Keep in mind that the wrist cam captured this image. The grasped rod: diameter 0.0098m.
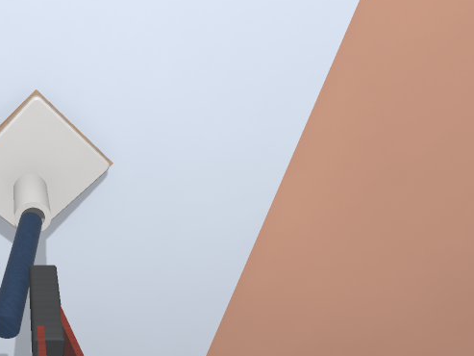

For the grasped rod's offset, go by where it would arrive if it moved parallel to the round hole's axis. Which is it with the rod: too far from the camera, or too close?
Too far from the camera, 0.8 mm.
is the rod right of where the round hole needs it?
no
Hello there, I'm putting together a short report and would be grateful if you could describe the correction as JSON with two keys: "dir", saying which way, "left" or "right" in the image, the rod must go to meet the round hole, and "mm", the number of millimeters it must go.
{"dir": "right", "mm": 1.0}
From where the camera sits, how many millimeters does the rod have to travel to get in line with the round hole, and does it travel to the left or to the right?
1.0 mm, to the right
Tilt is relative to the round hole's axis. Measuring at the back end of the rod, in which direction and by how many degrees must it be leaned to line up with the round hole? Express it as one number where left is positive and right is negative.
-10°
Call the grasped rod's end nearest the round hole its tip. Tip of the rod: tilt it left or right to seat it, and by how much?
Left by 10°
